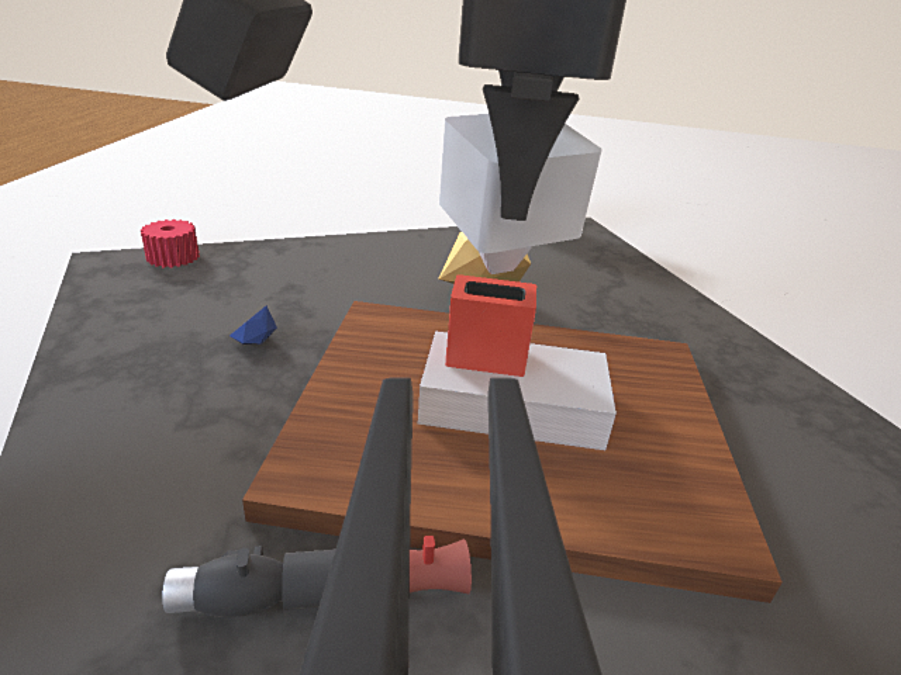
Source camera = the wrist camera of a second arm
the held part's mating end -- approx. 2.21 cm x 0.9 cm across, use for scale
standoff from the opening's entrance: 6.0 mm
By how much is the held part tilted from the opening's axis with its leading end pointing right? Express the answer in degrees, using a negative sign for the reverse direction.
-1
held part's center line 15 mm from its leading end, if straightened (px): (504, 237)
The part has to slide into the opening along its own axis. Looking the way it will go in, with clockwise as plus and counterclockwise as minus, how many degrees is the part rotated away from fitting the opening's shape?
-31°
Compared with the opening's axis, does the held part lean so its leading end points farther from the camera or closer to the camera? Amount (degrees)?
8° farther
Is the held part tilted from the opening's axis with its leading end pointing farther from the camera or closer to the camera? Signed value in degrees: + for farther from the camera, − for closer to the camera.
8
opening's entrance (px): (495, 290)
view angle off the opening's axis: 63°
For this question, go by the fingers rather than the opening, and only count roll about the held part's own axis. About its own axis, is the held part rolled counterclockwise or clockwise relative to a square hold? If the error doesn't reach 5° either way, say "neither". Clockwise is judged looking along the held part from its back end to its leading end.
counterclockwise
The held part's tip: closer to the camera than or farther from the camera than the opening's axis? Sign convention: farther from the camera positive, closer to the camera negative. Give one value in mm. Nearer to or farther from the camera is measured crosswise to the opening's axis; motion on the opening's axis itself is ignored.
8.5
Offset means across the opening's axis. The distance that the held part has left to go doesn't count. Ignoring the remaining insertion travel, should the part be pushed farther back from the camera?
No.
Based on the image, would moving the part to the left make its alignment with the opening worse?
No
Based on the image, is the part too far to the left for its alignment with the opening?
No
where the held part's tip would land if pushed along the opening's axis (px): (498, 282)
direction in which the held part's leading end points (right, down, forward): [-0.08, 0.77, 0.64]
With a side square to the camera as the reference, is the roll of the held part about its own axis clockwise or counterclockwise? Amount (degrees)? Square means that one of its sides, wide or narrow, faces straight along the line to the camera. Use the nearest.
32° counterclockwise
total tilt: 8°
